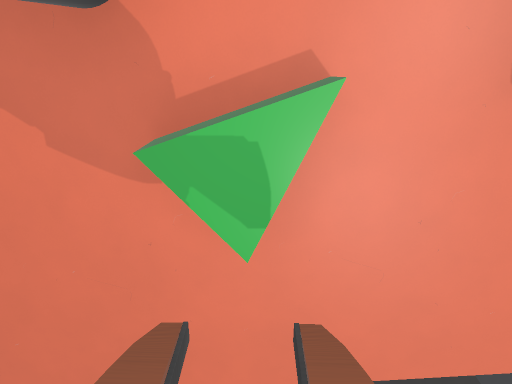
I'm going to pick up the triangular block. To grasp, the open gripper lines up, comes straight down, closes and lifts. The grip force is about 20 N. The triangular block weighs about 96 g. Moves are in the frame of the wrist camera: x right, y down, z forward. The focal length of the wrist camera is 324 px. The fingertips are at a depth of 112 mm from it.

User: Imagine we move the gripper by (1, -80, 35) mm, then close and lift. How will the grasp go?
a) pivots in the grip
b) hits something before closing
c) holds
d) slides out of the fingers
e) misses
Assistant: b

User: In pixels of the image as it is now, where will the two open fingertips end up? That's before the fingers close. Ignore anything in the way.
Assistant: (207, 120) and (286, 121)

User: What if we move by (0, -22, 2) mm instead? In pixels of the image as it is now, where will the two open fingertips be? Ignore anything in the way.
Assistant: (190, 264) and (292, 265)

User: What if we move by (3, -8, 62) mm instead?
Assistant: (218, 265) and (285, 265)
